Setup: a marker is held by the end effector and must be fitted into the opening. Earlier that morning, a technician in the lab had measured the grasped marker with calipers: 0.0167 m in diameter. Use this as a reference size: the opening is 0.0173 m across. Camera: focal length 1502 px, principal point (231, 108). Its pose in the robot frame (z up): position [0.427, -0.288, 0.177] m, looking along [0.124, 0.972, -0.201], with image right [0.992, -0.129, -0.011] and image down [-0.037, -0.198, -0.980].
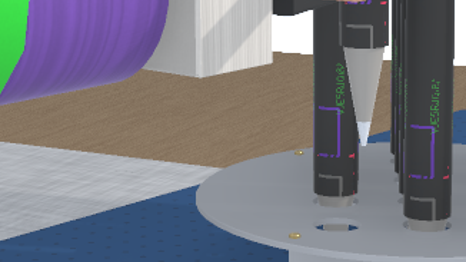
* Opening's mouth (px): (336, 224)
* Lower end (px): (363, 145)
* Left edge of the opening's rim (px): (312, 224)
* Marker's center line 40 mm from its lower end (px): (364, 29)
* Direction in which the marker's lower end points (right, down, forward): [0.01, 0.98, 0.20]
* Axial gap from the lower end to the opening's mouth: 30 mm
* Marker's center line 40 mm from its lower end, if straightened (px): (364, 29)
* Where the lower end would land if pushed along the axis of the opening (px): (363, 230)

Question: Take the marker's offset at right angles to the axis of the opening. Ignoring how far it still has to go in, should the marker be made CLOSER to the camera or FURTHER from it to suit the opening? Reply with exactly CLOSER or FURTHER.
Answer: FURTHER

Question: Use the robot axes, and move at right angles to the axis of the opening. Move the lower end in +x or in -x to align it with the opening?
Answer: -x

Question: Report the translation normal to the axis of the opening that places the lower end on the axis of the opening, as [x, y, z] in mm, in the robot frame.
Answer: [-7.5, 8.8, 0.0]

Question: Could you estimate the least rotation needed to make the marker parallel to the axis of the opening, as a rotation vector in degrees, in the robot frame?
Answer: [0, 0, 0]

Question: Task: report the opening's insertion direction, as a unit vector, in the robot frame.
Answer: [0.00, 0.00, -1.00]
